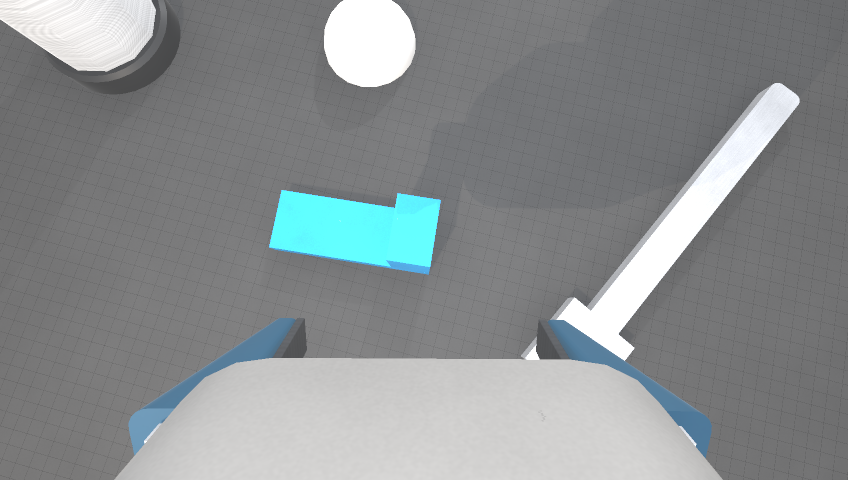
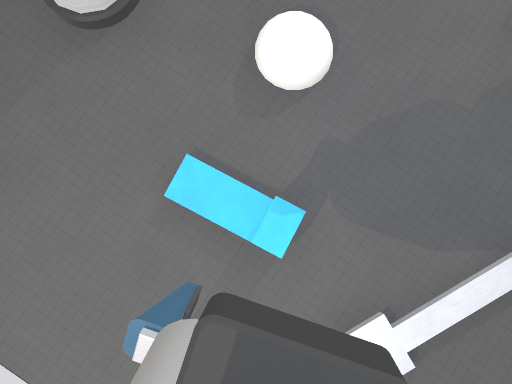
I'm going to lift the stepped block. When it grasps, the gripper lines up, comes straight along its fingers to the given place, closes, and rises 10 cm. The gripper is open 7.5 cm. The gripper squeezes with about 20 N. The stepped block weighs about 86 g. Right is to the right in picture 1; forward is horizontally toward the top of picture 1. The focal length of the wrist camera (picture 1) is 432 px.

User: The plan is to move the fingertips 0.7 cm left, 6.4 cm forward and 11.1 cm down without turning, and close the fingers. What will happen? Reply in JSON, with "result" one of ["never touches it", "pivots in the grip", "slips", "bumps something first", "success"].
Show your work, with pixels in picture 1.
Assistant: Open fingertips: [348, 215] and [473, 216]
Their height above the table: 4.1 cm
Way in: clear.
The fingers overlap it by 1.6 cm from their tips.
Width at the pads: 2.7 cm
Once gripped, the pads press on it head-on.
Weight: about 86 g
Center of mass: [378, 233]
The pads can hold that.
Answer: {"result": "success"}
